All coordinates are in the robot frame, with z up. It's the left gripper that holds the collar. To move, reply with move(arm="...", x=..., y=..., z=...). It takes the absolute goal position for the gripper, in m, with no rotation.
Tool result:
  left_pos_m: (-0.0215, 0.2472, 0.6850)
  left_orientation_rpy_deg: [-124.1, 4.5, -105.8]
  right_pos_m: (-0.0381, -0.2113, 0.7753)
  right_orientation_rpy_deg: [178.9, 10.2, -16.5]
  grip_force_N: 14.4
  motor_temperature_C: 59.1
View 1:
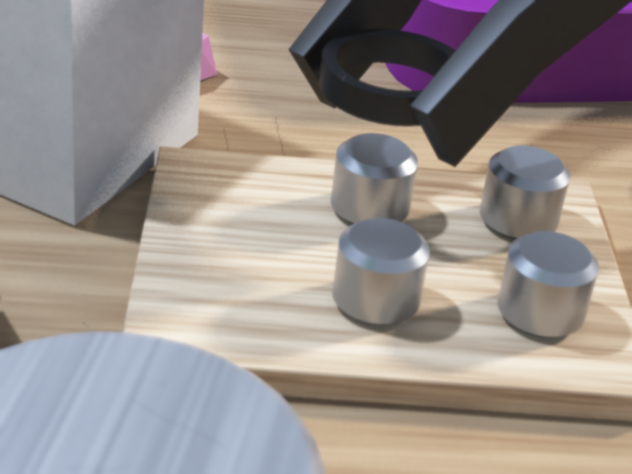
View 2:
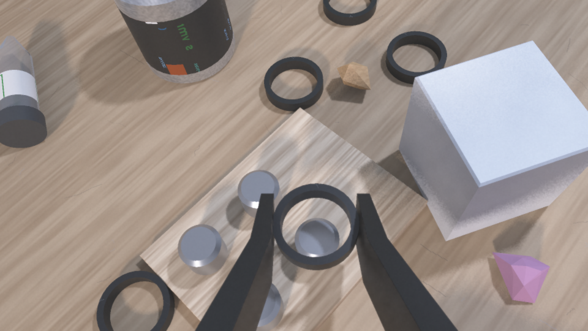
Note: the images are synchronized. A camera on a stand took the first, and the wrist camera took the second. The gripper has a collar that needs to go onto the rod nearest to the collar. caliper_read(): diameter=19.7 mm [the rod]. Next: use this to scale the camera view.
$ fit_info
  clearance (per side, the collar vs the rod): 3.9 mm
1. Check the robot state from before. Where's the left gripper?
(-0.0215, 0.2472, 0.6850)
